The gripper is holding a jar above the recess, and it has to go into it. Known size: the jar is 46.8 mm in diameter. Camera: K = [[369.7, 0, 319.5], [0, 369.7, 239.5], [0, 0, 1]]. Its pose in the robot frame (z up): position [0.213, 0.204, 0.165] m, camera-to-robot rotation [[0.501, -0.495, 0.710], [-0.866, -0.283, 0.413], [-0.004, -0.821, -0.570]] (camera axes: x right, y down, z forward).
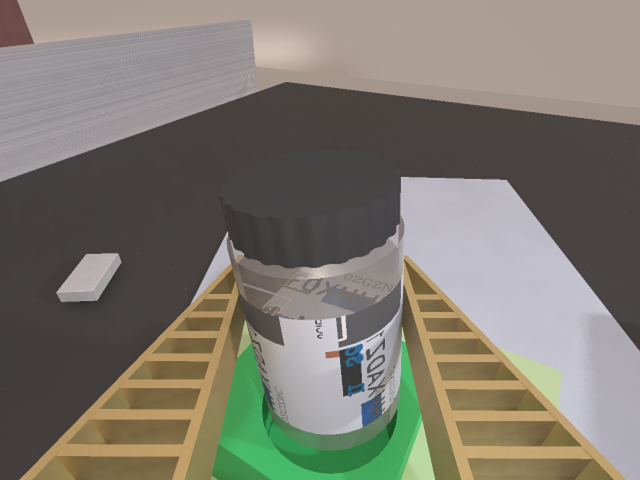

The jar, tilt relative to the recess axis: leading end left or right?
right

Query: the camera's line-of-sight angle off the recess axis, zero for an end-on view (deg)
31.7

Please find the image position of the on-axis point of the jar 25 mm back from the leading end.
(327, 338)

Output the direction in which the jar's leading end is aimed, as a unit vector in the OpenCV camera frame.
[0.09, 0.86, 0.51]

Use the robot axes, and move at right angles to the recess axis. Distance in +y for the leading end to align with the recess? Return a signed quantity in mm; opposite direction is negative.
0

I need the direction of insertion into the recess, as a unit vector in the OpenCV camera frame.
[0.00, 0.82, 0.57]

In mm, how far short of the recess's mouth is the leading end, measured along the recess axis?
4 mm

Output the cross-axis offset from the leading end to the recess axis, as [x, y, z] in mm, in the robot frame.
[-2.5, 0.1, 0.0]

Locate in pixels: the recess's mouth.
(329, 400)

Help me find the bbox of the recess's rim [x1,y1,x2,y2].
[261, 347, 397, 472]

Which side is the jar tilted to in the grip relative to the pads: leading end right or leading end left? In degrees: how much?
5.1 deg right

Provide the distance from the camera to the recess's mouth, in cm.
14.5 cm

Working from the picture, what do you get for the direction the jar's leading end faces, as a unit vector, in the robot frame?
[-0.02, -0.11, -0.99]

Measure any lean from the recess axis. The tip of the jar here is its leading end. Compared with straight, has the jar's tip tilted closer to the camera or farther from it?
Closer to the camera.

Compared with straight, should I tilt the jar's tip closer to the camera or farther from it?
Farther from the camera.

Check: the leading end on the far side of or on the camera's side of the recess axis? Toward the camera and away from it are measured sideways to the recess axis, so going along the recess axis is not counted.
far side

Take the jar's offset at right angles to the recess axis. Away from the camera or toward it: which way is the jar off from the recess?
away

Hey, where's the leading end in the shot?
(333, 388)

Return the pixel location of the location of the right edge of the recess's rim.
(396, 403)

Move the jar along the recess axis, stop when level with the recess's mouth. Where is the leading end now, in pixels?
(332, 395)

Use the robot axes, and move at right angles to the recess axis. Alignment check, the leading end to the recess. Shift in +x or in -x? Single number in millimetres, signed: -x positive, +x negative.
3
